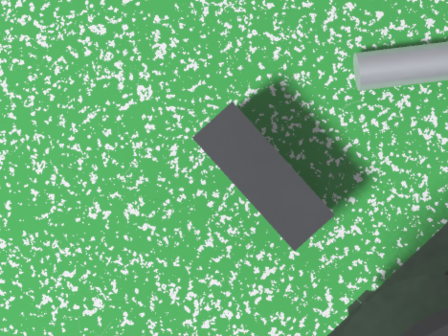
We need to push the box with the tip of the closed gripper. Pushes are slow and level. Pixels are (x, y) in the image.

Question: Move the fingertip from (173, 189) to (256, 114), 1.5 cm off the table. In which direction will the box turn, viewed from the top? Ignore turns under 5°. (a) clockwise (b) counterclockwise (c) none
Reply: a
